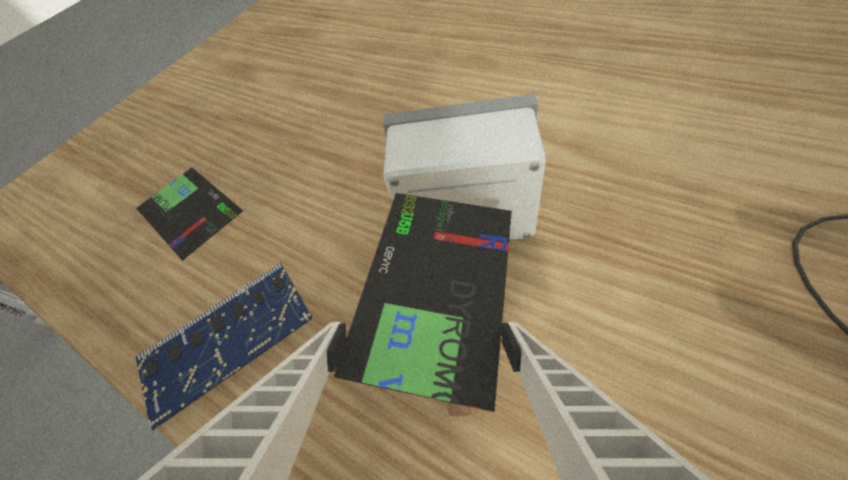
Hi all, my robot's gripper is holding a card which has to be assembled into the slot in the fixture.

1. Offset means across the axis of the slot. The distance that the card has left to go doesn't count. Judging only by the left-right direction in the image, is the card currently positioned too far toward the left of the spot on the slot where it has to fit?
Yes
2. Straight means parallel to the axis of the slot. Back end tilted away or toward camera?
toward
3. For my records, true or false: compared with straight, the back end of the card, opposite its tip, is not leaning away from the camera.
True
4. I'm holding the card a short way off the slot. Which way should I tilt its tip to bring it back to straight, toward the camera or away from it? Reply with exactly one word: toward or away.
toward
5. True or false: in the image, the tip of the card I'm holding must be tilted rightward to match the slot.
False
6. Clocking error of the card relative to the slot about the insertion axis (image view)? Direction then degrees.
CW 9.4 deg
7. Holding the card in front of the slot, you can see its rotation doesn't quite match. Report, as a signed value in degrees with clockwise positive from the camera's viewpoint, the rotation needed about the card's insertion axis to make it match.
-9.4 degrees
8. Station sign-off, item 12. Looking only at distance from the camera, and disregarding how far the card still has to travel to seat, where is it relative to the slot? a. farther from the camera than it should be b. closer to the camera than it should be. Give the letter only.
b
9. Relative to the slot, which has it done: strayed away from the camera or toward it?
toward
